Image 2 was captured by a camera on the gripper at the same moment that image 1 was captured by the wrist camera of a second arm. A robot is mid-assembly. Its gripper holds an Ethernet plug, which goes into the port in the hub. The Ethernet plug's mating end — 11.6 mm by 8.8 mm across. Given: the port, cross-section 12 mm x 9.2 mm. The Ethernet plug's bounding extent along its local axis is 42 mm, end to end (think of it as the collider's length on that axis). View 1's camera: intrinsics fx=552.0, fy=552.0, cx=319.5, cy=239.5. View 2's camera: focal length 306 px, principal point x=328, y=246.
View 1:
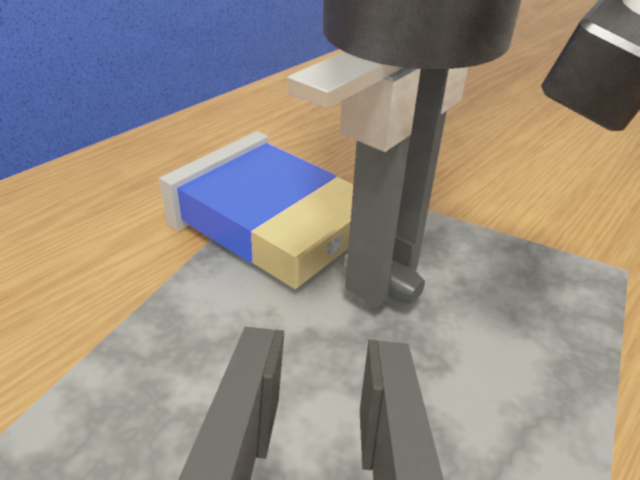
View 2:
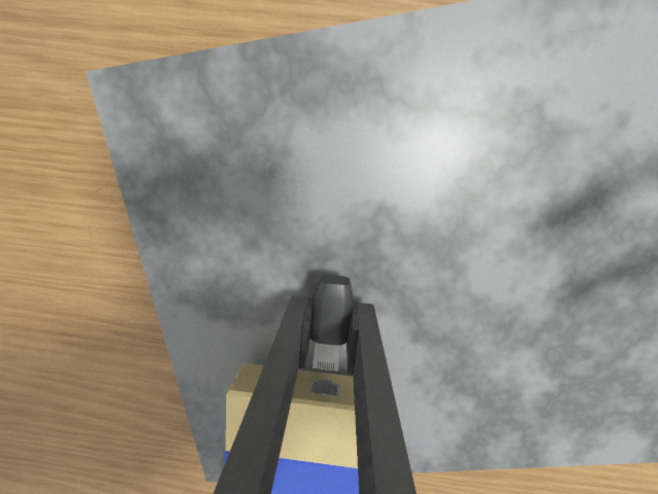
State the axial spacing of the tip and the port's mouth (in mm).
10.9 mm
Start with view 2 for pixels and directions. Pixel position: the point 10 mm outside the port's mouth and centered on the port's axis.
x=326, y=369
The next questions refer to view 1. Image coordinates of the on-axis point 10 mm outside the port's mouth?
x=349, y=252
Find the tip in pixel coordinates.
x=350, y=255
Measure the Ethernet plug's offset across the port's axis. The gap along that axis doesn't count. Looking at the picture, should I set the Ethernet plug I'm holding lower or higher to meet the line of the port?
higher
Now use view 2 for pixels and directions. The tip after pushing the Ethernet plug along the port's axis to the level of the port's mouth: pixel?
x=323, y=385
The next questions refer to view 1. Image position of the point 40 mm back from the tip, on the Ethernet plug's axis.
x=413, y=290
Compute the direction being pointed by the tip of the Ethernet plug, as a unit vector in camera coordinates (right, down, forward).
[-0.77, -0.42, 0.48]
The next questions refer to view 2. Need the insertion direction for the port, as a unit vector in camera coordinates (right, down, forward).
[-0.09, 0.96, 0.25]
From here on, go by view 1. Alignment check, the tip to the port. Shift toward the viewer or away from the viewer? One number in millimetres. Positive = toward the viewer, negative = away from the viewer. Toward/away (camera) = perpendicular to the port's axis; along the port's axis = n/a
1.7
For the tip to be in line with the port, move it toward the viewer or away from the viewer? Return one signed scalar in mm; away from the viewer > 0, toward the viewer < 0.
-1.7
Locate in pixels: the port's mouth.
x=334, y=244
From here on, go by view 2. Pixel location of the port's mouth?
x=324, y=388
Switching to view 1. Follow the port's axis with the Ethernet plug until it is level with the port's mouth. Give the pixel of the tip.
x=334, y=246
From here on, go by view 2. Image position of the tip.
x=325, y=365
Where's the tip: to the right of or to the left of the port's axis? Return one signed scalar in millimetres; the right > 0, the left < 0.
-0.6
